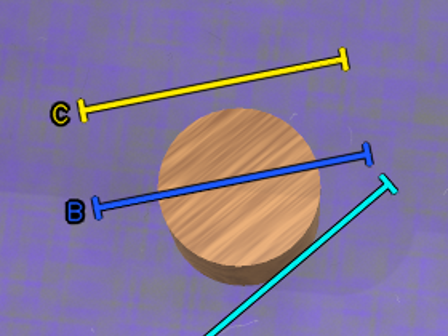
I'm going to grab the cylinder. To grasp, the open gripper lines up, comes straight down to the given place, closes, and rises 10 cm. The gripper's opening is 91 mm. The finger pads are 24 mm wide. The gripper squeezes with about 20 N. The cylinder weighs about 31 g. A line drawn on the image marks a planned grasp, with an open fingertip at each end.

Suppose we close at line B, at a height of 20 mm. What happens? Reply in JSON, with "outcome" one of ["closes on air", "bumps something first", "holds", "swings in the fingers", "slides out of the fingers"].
{"outcome": "holds"}
